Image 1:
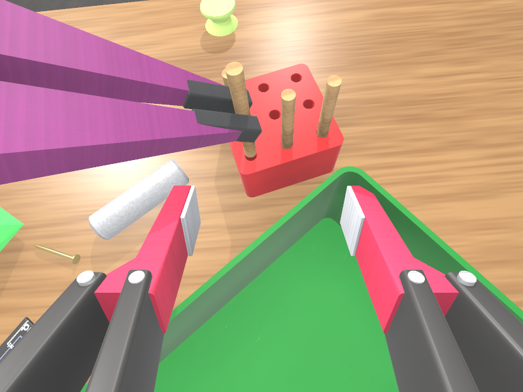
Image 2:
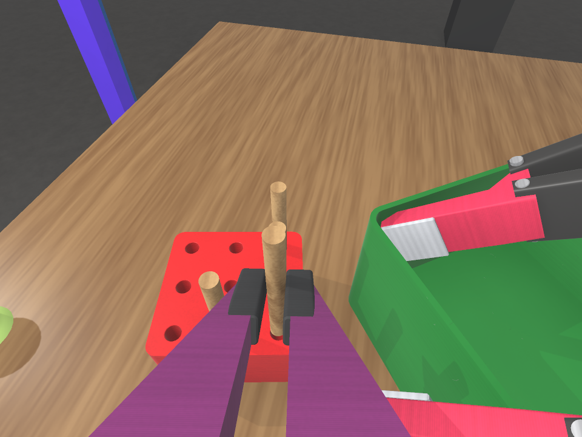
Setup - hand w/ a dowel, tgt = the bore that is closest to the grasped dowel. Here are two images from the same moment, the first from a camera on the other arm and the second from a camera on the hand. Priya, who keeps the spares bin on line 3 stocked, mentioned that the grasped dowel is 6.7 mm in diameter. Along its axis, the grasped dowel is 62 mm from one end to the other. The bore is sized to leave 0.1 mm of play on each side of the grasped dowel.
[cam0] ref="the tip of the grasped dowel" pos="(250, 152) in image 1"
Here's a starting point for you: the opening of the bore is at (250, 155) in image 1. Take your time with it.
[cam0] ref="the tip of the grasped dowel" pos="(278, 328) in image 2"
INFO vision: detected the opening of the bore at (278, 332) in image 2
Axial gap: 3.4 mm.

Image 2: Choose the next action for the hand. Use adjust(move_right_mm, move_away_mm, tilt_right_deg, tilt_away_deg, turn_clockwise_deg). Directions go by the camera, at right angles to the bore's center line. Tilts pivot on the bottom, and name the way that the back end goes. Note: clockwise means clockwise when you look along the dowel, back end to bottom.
adjust(0.0, -0.1, 0, 0, 0)
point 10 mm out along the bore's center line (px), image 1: (249, 146)
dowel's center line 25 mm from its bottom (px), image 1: (245, 126)
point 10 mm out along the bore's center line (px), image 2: (278, 321)
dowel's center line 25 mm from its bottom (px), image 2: (276, 299)
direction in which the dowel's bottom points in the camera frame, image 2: [-0.02, 0.66, 0.75]
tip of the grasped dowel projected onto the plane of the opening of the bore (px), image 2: (278, 331)
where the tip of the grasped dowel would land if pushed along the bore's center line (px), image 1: (251, 155)
